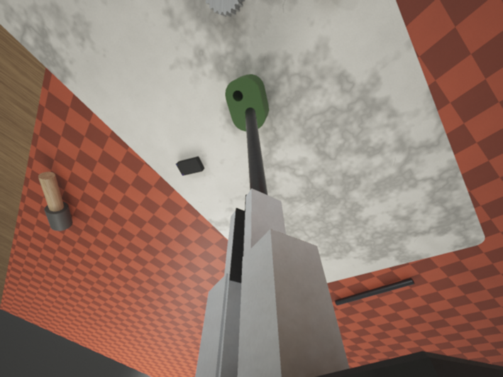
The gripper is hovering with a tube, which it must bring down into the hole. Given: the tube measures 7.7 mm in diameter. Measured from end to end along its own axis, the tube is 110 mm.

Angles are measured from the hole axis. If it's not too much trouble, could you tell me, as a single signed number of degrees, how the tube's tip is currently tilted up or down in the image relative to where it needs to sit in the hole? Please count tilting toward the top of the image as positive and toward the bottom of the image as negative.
+9°

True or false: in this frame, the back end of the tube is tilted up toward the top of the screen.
False

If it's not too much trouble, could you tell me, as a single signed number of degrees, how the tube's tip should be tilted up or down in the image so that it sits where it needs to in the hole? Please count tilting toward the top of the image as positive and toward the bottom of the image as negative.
-9°

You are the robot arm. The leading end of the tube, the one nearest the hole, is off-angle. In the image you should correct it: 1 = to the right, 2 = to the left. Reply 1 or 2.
1

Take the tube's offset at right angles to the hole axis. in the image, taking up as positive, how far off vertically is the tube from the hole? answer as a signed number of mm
-8.2 mm

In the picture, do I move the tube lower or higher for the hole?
Move it higher in the picture.

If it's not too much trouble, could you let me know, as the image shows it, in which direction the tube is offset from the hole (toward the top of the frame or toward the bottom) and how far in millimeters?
Toward the bottom of the frame, 8.2 mm

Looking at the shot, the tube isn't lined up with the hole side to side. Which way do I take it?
Left

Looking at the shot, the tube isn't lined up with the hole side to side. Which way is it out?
Right
